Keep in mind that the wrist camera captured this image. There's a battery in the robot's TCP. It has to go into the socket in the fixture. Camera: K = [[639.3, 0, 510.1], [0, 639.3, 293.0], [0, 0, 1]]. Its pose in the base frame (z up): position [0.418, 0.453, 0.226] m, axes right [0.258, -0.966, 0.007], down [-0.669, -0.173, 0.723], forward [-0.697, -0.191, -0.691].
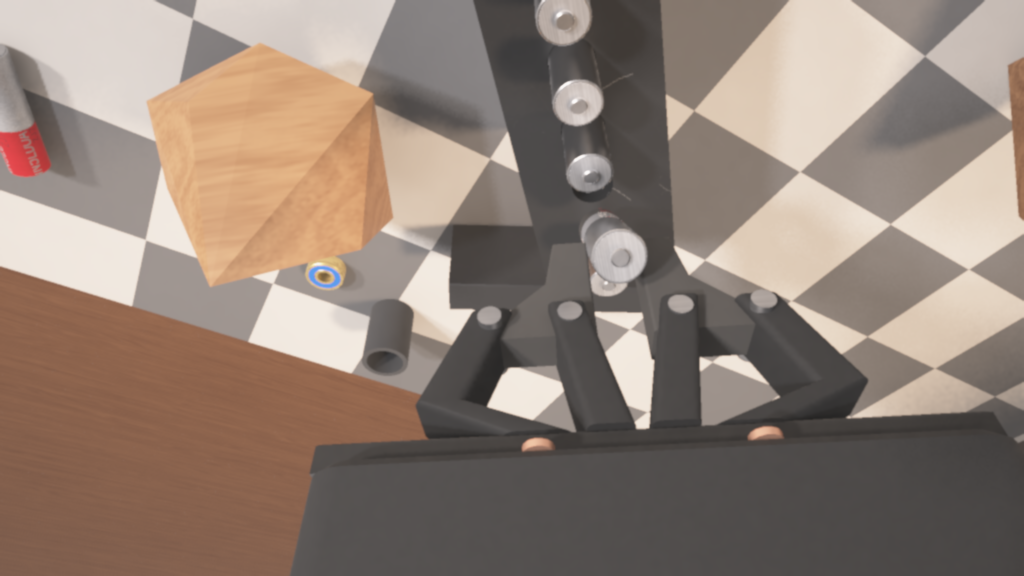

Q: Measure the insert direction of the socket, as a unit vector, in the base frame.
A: [0.00, 0.00, -1.00]
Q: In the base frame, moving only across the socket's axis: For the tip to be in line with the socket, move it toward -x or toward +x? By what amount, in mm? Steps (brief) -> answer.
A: Move to the right ≈ -0.1 mm, along [0.46, -0.89, 0.00]
Move away from the viewer ≈ -3.0 mm, along [-0.89, -0.46, 0.00]
x: -0.1 × 0.46 + -3.0 × -0.89 = 2.6 mm
So: +x, 2.6 mm
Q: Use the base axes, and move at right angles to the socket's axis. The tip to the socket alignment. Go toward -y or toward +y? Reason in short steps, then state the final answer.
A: Move to the right ≈ -0.1 mm, along [0.46, -0.89, 0.00]
Move away from the viewer ≈ -3.0 mm, along [-0.89, -0.46, 0.00]
y: -0.1 × -0.89 + -3.0 × -0.46 = 1.5 mm
So: +y
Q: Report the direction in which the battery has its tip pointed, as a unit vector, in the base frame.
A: [-0.52, -0.20, -0.83]
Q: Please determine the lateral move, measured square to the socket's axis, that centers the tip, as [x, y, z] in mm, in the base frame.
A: [2.7, 1.5, 0.0]
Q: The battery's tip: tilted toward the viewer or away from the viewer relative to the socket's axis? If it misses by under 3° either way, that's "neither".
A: Away
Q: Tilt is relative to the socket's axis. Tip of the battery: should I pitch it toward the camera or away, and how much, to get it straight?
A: Toward, 34°
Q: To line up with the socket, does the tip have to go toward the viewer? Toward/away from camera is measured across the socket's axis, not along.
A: Yes
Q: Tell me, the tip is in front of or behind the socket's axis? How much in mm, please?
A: Behind, 3.0 mm
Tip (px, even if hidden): (599, 229)
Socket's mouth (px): (592, 186)
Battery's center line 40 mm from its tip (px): (617, 253)
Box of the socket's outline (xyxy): [572, 169, 613, 202]
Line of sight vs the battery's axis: 8°
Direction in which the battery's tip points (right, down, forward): [0.05, -0.22, 0.97]
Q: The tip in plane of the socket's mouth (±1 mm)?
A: No
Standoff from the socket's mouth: 14.1 mm
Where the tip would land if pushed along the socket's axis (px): (594, 195)
